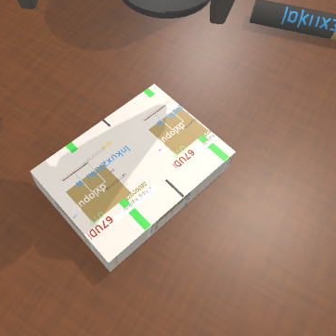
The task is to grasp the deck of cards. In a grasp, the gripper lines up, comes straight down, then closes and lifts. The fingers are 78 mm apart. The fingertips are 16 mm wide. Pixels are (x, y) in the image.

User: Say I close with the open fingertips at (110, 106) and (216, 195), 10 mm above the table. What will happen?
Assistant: It's held firmly, and lifts cleanly.
